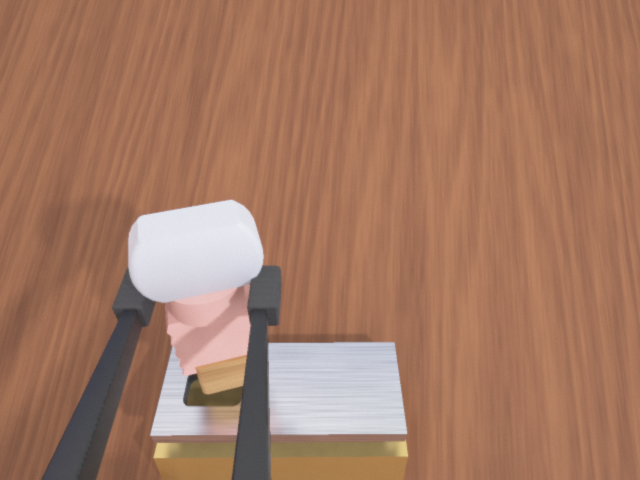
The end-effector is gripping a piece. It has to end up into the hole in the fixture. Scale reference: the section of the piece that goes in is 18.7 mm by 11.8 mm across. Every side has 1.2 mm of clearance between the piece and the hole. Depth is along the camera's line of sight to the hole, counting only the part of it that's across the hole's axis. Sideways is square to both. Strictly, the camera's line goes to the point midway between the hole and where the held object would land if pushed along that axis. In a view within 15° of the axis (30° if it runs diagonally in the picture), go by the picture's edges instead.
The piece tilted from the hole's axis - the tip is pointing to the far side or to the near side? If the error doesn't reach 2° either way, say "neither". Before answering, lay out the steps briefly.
If it were straight, the piece would be seen about 32° from end-on
It's seen about 32° from end-on
Its tail end leans 32 - 32 = 0°
Answer: neither
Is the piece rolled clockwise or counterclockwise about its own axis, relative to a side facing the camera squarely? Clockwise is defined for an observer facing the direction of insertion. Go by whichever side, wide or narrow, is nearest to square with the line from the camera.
Clockwise
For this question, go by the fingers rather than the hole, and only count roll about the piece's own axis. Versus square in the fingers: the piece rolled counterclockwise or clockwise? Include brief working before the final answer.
Across its tip, its midline runs from (202, 381) to (251, 369)
Square in the fingers, that would run from (202, 375) to (252, 375)
So it's rolled about 16° counterclockwise
Answer: Counterclockwise
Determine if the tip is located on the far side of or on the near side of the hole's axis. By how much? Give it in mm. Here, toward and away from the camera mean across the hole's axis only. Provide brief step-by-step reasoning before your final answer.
Tip at (227, 375), hole at (214, 388)
Gap along the axis ≈ 4.3 mm
Pushed straight in, it lands at (229, 381)
Its miss has a component of 1.6 px to the far side
Scale that way ≈ 2.39 px/mm
Offset = 1.6 / 2.39 = 0.7 mm
Answer: Far side, 0.7 mm
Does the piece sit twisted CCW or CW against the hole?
It sits twisted 16° CCW.
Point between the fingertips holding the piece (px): (206, 275)
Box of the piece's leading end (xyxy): [201, 356, 254, 395]
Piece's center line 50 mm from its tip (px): (204, 284)
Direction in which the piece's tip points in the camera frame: [0.00, 0.72, 0.69]
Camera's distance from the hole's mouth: 18.9 cm
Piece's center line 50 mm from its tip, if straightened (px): (204, 284)
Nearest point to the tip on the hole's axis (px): (212, 382)
